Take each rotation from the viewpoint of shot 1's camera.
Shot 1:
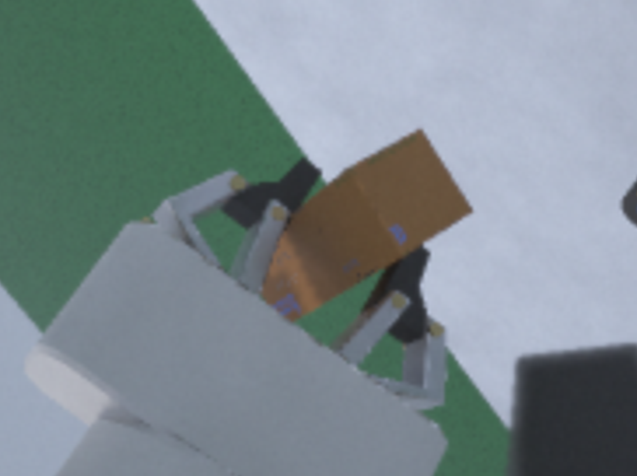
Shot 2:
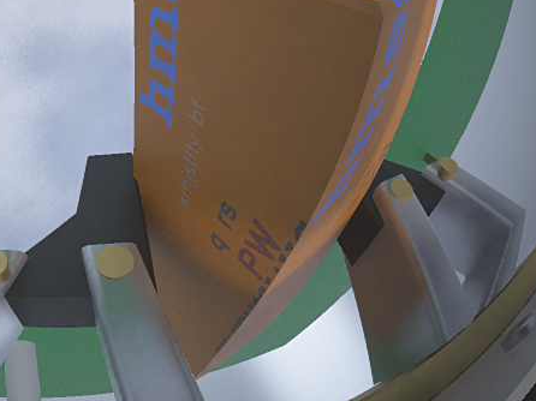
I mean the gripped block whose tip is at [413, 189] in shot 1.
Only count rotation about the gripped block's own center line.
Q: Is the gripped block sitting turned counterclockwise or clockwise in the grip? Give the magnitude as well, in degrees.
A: clockwise, 25 degrees
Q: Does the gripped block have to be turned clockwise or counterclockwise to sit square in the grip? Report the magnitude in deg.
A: counterclockwise, 25 degrees
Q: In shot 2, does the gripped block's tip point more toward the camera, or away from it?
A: away
